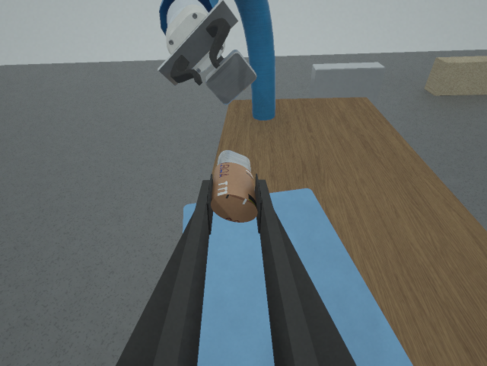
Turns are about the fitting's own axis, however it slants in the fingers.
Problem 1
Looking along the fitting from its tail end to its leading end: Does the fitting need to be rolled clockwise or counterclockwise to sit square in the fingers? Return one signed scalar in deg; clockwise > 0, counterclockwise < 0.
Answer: -24
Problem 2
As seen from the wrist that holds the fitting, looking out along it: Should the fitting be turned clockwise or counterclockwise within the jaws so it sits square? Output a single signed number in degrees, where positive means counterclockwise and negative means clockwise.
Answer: 24
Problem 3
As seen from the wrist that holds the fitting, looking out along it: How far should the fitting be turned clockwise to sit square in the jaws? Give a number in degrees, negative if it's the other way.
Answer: -24
